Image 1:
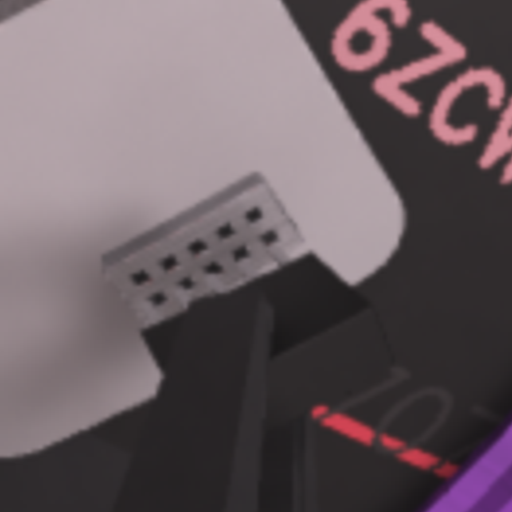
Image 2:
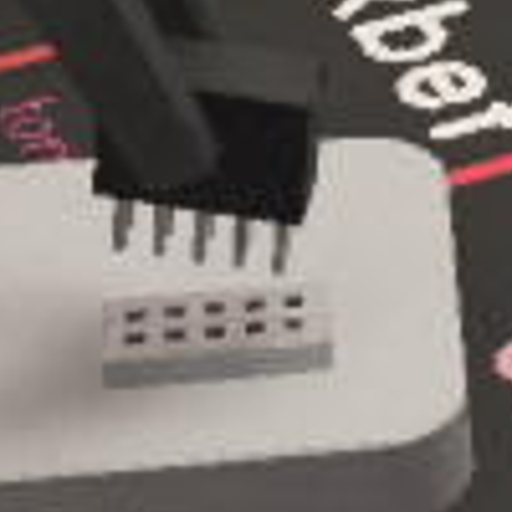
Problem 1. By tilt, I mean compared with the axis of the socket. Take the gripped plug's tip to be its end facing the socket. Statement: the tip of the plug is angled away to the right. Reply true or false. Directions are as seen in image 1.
false
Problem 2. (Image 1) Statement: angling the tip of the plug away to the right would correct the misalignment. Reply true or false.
true
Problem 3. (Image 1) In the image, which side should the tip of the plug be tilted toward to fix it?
Right
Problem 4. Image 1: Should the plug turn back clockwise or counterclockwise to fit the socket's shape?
counterclockwise
